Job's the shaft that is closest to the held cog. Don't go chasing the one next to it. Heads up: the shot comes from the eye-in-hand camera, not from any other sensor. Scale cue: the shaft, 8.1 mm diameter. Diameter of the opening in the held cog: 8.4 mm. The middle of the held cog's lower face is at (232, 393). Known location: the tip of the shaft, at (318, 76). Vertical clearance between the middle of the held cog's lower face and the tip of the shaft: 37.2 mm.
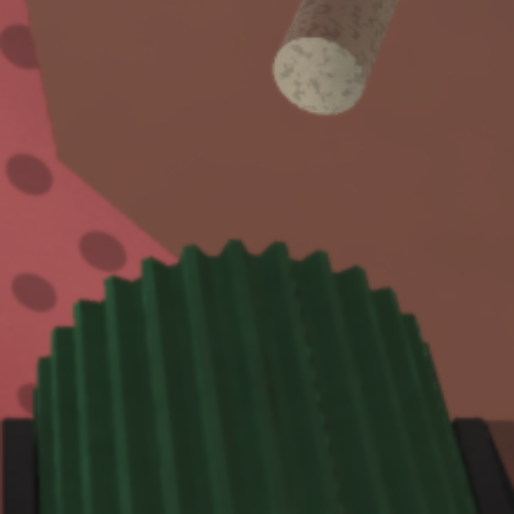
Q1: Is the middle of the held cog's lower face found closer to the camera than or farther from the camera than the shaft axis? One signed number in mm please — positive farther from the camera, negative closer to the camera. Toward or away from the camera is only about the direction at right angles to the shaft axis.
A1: 1

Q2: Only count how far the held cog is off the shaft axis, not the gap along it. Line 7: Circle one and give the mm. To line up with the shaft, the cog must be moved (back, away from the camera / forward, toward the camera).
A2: Forward, toward the camera, 1 mm

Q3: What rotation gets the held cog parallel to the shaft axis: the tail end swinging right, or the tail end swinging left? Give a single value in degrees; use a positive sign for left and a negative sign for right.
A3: 21.8

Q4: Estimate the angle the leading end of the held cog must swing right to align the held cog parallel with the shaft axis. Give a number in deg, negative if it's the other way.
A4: 21.8

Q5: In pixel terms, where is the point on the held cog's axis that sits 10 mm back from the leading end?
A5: (249, 506)

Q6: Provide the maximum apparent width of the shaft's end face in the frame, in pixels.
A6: 94 px

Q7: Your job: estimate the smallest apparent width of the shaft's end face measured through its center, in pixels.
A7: 73 px

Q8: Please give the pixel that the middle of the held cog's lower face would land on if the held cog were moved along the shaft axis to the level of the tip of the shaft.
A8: (347, 100)

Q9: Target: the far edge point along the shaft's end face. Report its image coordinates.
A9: (304, 109)
